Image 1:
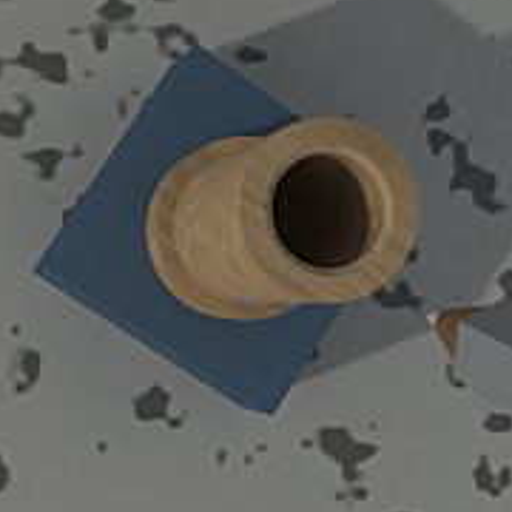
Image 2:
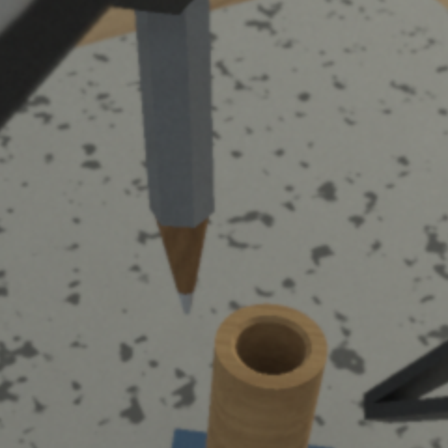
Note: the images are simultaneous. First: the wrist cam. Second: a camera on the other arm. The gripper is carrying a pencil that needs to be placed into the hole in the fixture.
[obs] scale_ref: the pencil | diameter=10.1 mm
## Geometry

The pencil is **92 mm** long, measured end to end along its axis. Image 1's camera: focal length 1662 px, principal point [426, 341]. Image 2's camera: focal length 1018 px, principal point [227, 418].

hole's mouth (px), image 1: [330, 210]
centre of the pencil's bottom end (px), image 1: [432, 316]
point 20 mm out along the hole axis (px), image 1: [385, 197]
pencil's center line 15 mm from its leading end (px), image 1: [482, 341]
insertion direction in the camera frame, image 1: [-0.31, -0.02, 0.95]
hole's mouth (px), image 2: [271, 344]
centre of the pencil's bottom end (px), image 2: [187, 312]
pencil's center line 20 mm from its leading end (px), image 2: [182, 211]
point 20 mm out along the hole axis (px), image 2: [284, 256]
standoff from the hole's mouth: 1.7 mm
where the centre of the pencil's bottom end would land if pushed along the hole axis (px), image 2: [186, 319]
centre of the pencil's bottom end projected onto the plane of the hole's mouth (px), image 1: [427, 316]

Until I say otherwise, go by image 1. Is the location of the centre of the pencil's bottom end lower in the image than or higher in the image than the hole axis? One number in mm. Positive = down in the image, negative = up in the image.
+11.8

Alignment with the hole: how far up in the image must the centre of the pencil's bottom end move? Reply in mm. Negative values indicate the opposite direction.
+11.8

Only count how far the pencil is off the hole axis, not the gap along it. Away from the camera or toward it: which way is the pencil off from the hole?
away

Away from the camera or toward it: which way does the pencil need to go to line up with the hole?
toward
